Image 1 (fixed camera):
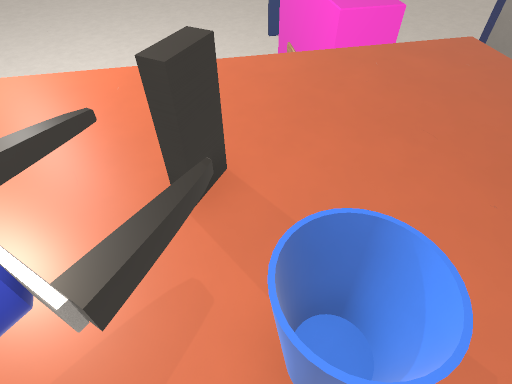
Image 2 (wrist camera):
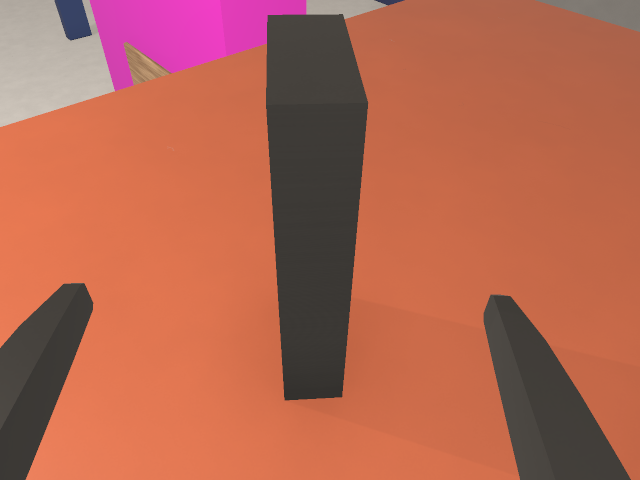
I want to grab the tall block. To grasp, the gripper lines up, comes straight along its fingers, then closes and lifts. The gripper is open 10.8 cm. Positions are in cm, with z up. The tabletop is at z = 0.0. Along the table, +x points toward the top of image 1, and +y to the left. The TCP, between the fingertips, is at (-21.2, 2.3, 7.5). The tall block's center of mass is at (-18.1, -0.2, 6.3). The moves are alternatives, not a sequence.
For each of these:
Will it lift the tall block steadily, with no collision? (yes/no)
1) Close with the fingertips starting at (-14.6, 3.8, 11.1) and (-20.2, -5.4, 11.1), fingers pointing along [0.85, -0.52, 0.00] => yes
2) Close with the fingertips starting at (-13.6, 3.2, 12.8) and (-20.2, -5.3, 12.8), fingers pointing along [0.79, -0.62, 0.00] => yes
